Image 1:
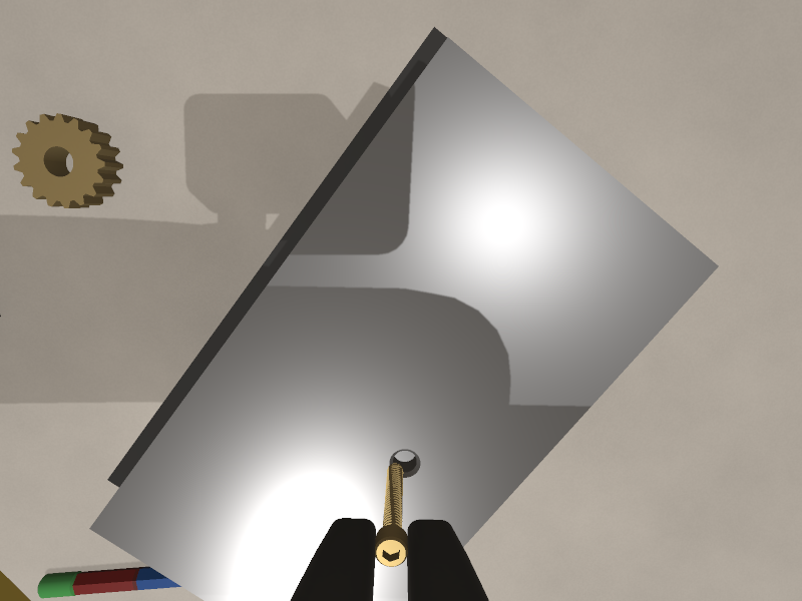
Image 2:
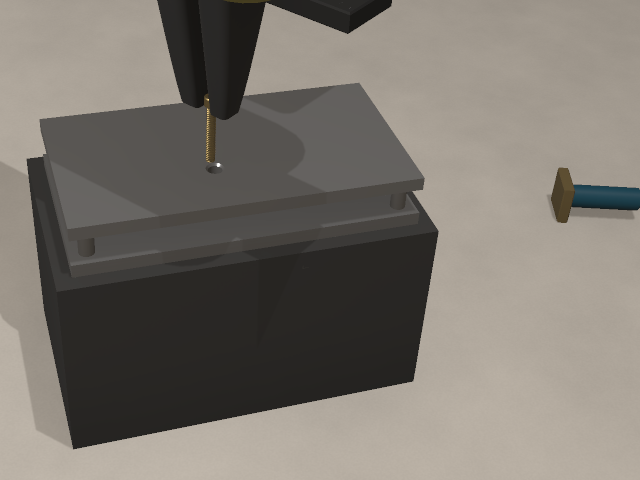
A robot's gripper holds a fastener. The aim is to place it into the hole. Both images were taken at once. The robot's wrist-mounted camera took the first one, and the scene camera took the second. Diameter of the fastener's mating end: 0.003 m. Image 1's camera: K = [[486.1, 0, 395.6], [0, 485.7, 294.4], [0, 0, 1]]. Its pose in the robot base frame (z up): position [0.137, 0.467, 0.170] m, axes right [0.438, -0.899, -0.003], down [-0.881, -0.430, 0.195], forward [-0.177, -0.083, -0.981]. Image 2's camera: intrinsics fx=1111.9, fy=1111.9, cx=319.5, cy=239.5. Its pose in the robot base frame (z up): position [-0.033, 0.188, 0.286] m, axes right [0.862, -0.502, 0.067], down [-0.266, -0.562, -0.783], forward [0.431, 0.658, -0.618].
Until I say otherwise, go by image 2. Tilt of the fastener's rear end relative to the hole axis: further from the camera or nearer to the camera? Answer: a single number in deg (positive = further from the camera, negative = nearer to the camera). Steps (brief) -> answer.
If it were straight, the fastener would be seen about 56° from end-on
It's seen about 58° from end-on
Its rear end leans 58 - 56 = 2° further from the camera, so its tip points nearer to the camera
So: 2

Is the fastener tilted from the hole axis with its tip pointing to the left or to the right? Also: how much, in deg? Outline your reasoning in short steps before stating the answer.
Tip at (210, 160)
10 mm back along its center line: (211, 132)
If it were straight, that would be at (210, 133)
The difference has a component of 0.3 px to the right
At about 3.29 px/mm, that's 0.3 / 3.29 = 0.1 mm
Its rear end leans asin(0.1 / 10) = 1° that way, so its tip points to the left
So: Left, 1 degree

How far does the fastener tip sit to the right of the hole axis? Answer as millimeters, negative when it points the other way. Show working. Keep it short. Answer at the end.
Tip at (210, 160), hole at (215, 168)
Gap along the axis ≈ 2.2 mm
Pushed straight in, it lands at (210, 166)
Its miss has a component of 4.7 px to the left
Scale that way ≈ 3.22 px/mm
Offset = 4.7 / 3.22 = 1.5 mm
So: -1.5

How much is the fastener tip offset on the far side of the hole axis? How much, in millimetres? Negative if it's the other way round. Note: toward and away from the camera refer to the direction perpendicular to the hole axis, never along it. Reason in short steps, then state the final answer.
Image 2: tip at (210, 160), hole at (215, 168)
Image 1: tip at (395, 470), hole at (404, 463)
Let g be the gap along the axis, d the offset away from image 2's camera, and s the offset to the right in image 2
s ≈ -1.5 mm
In image 2 it looks 2.4 mm out along the axis: 0.82 g + 0.57 d = 2.4
In image 1 it looks 1.1 mm out along the axis: 0.51 g - 0.7 d - 0.51 s = 1.1
Solving: g = 2.2 mm, d = 1.1 mm
So: 1.1

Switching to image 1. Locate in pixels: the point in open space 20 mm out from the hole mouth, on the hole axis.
(406, 535)

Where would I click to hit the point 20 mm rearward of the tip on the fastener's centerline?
(391, 541)

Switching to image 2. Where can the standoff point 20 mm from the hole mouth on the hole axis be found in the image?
(215, 113)

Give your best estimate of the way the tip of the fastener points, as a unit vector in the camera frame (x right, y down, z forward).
[-0.07, 0.81, 0.58]

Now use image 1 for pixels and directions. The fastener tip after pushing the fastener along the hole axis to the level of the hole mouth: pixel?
(395, 463)
